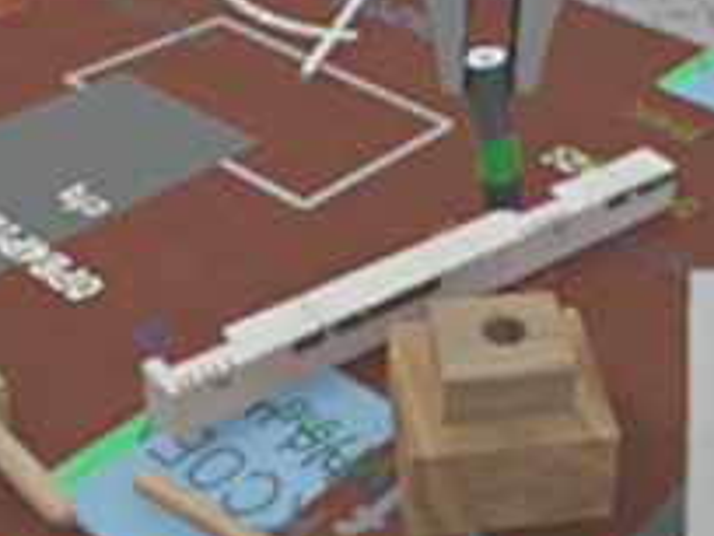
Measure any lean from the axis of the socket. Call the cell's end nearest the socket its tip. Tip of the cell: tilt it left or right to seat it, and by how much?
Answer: Left by 8.9°
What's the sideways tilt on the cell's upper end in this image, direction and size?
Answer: Left, 8.9°
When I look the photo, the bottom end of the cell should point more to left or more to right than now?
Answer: left
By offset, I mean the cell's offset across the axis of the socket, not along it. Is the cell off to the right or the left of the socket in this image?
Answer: The left
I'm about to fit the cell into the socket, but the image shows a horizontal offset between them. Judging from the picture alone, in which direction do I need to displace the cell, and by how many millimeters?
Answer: Right, 2 mm.
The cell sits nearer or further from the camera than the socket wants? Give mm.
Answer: Further, 17 mm.
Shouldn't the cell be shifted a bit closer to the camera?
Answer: Yes
